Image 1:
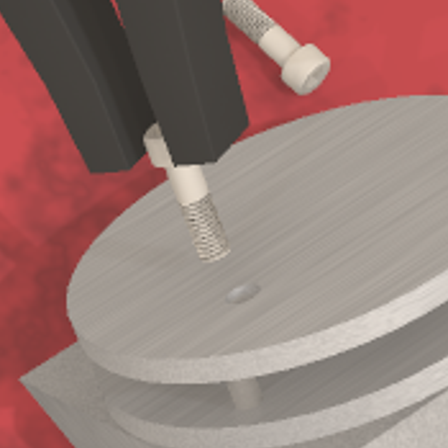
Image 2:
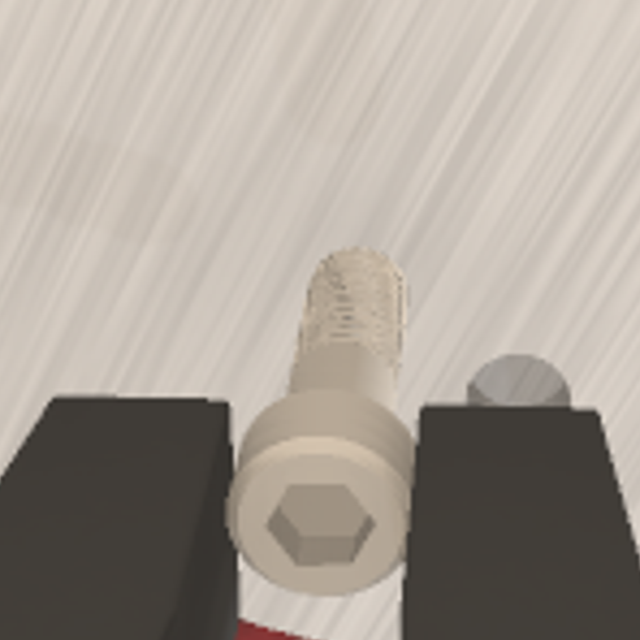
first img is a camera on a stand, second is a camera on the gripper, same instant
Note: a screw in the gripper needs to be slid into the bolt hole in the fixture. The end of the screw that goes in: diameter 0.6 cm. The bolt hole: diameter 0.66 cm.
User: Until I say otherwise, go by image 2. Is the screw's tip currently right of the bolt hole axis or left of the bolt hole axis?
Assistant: Left

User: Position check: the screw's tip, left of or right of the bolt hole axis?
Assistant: Left

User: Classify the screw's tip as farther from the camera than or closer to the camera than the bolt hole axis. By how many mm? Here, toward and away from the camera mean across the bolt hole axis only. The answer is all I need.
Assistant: Closer, 8 mm

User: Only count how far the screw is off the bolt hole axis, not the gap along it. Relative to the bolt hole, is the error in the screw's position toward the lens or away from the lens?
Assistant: Toward the lens

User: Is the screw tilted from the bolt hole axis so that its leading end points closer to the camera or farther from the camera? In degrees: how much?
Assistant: 0 deg
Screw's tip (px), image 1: (215, 253)
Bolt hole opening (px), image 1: (242, 294)
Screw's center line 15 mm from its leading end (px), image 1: (187, 180)
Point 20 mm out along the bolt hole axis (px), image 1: (205, 194)
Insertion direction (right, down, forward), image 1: [0.37, 0.79, 0.49]
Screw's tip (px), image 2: (359, 290)
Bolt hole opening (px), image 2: (518, 400)
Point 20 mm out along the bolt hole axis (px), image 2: (515, 580)
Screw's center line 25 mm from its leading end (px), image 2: (321, 517)
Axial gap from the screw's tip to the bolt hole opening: 3 mm
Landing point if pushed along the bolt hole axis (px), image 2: (362, 267)
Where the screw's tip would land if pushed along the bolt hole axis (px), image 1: (221, 268)
